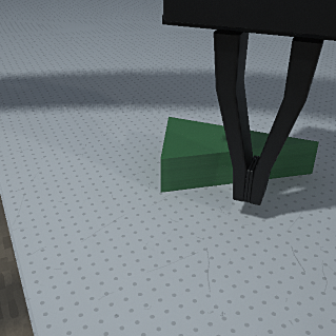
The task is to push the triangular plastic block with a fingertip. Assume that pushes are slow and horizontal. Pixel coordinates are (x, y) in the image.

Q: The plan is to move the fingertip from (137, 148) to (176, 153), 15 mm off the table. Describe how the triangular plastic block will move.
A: It slides along with almost no turn.
